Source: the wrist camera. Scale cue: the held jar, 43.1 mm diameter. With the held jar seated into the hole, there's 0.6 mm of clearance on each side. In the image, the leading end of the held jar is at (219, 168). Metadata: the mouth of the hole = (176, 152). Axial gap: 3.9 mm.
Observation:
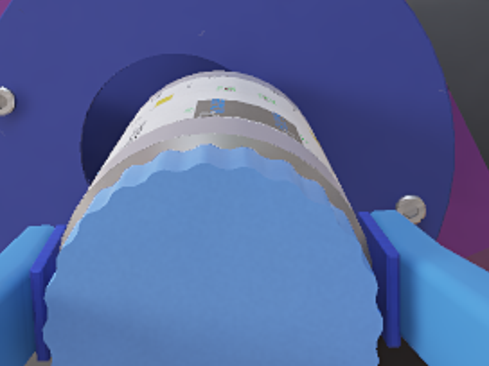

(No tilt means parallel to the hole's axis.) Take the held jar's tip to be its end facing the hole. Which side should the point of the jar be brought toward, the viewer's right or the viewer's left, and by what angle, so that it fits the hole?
The viewer's right, 6°

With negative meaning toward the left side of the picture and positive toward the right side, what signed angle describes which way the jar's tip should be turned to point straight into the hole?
+6°

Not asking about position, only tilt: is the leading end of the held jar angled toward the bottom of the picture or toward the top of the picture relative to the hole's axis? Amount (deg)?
Up, 1°

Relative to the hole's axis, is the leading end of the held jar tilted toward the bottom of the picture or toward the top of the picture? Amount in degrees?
Up, 1°

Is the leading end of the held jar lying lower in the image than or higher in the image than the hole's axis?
Lower

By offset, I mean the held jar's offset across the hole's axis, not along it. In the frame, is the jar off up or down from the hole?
down

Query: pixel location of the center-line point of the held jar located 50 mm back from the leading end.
(216, 233)

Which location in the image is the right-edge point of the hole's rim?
(275, 155)

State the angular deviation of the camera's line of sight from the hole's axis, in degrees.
14°

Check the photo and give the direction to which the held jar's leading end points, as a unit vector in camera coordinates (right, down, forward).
[0.04, -0.19, 0.98]

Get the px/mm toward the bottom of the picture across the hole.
4.4

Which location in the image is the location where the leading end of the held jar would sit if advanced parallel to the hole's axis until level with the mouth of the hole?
(221, 164)

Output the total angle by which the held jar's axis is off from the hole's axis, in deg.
6°
